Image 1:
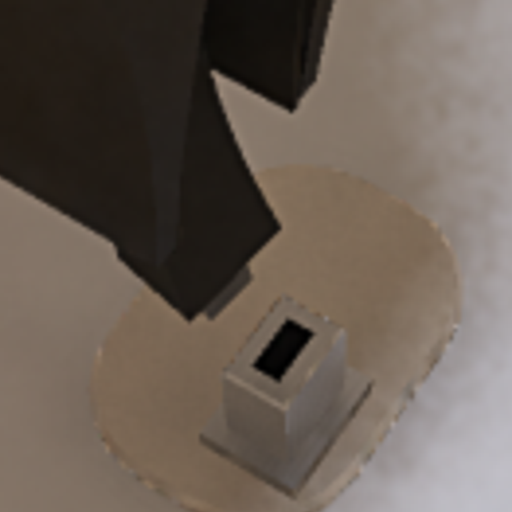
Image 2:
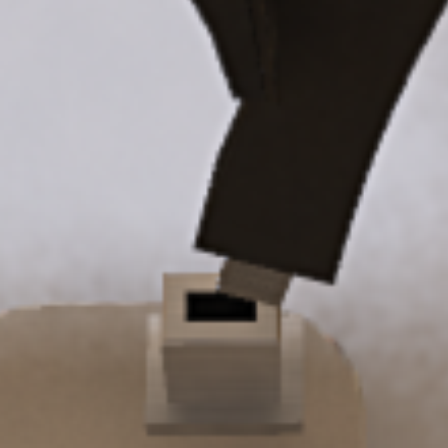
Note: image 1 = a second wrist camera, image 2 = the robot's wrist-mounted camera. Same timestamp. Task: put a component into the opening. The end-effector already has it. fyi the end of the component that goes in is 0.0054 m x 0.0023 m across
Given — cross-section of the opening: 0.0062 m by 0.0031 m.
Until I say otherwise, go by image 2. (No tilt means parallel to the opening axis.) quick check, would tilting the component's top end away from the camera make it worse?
no
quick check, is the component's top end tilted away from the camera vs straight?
no
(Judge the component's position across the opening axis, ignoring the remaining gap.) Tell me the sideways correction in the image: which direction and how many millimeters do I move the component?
Left, 2.5 mm
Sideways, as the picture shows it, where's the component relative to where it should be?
Too far right
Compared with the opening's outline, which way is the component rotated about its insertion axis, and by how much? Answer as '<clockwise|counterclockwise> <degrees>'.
clockwise 11
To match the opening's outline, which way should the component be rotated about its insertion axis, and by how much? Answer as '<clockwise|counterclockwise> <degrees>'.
counterclockwise 11
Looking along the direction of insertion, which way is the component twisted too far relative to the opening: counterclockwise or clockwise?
clockwise
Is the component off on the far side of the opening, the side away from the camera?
No
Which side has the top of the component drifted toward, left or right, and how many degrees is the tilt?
Right, 10°
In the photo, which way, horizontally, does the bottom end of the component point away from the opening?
Left
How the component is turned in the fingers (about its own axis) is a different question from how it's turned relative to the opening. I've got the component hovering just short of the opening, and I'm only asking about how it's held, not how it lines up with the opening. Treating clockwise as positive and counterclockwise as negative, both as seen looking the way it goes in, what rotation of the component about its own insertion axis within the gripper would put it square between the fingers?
-11°
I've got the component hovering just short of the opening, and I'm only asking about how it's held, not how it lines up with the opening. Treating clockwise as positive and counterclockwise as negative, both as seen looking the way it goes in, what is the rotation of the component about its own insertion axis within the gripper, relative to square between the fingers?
11°
